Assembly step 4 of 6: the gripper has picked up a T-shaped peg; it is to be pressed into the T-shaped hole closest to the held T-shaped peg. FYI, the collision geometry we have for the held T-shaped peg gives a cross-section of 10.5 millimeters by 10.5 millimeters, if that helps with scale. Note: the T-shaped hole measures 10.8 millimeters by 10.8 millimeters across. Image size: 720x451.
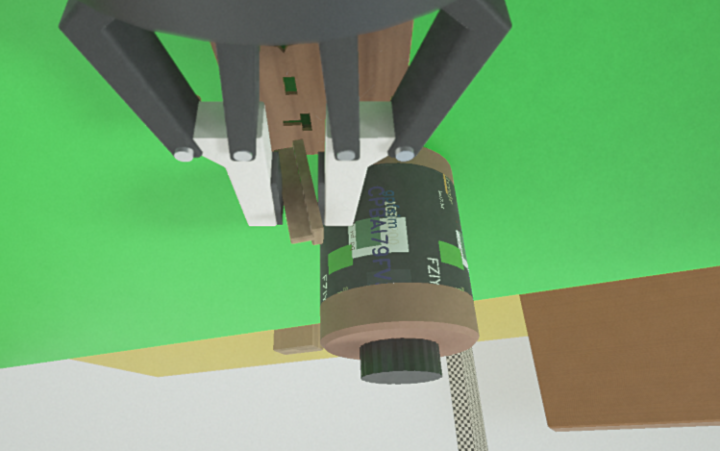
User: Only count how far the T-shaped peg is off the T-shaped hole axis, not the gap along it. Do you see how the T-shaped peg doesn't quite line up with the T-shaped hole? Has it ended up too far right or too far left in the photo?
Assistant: It's ended up too far left.
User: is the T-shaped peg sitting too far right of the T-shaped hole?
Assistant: no
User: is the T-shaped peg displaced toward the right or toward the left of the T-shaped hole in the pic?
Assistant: toward the left
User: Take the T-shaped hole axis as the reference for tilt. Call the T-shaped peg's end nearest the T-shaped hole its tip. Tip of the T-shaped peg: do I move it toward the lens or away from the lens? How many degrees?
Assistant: Toward the lens, 3.2°
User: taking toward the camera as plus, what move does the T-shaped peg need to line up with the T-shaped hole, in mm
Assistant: -3.6 mm
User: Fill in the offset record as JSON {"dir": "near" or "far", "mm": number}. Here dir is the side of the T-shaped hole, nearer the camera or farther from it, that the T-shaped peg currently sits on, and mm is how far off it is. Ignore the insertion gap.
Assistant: {"dir": "near", "mm": 3.6}
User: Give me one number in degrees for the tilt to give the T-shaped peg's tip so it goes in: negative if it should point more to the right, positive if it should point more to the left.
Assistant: -10.9°
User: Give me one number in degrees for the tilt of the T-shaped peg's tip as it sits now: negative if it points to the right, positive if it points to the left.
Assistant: +10.9°
